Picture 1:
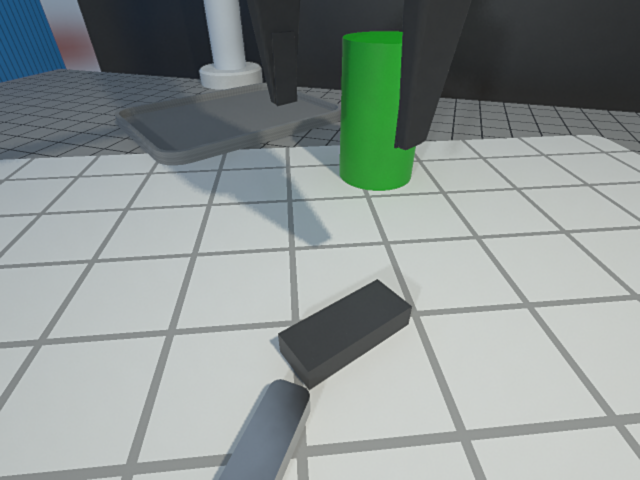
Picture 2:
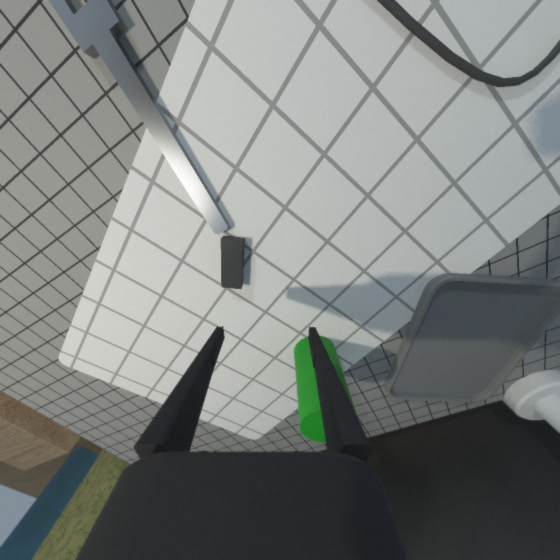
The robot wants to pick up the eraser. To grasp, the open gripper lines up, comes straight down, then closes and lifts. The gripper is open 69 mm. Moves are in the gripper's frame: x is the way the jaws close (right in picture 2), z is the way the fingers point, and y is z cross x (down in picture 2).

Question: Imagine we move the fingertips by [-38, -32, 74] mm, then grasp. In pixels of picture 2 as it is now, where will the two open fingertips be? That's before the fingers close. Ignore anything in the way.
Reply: [202, 262] and [266, 262]

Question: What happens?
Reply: It's held firmly, and lifts cleanly.
